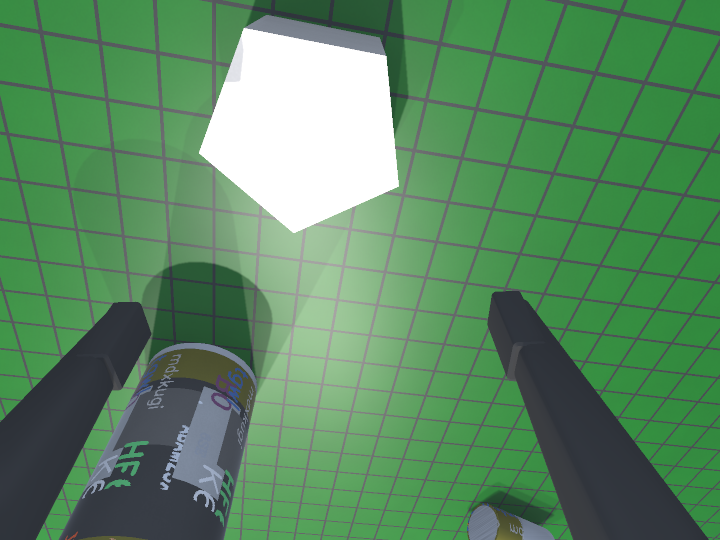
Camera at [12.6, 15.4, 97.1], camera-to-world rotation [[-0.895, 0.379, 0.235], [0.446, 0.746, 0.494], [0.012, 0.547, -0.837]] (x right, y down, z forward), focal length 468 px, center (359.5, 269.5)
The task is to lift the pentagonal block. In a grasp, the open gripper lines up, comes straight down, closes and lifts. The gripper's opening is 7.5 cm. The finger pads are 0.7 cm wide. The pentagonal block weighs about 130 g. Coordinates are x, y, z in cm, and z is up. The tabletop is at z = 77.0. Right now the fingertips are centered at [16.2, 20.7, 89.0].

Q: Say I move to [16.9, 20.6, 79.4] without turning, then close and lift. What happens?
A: It's held firmly, and lifts cleanly.
